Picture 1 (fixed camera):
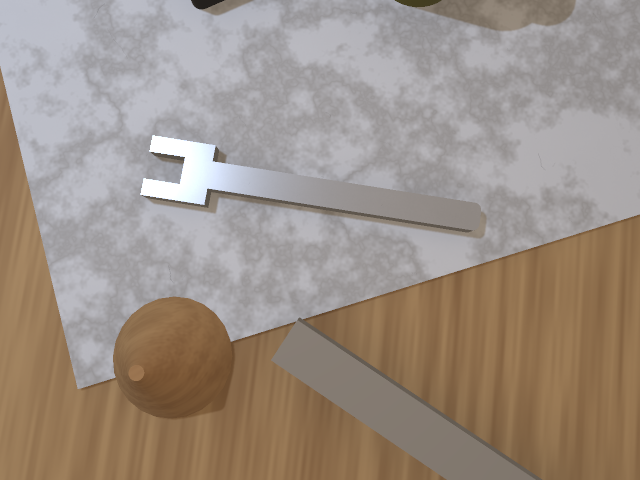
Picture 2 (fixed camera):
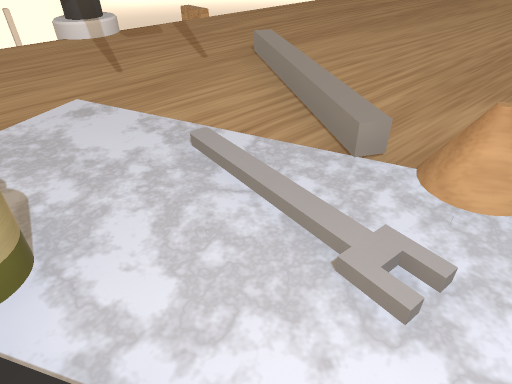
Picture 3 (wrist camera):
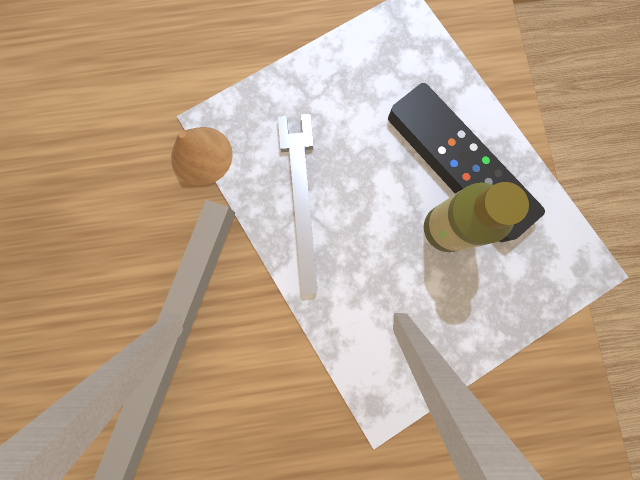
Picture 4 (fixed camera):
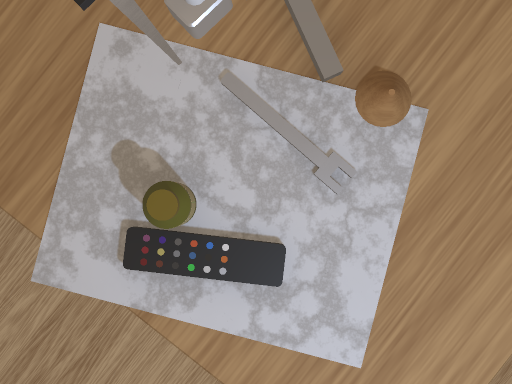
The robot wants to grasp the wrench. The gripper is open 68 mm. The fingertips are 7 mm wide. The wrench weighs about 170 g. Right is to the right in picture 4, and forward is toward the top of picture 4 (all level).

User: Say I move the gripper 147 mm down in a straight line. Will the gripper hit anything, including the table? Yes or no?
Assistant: No
